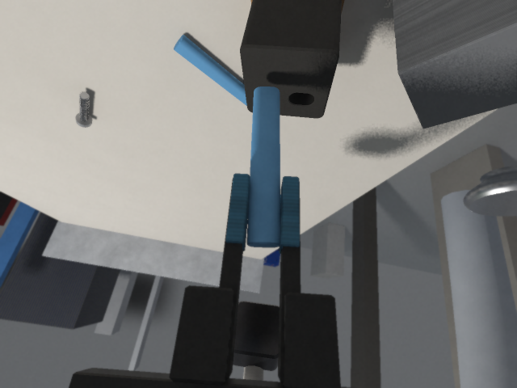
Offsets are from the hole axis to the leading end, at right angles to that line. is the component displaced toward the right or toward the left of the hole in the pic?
toward the left
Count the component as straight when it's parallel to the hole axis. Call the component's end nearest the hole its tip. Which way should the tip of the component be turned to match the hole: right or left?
Right
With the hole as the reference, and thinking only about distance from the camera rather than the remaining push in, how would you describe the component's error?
Closer to the camera than the target
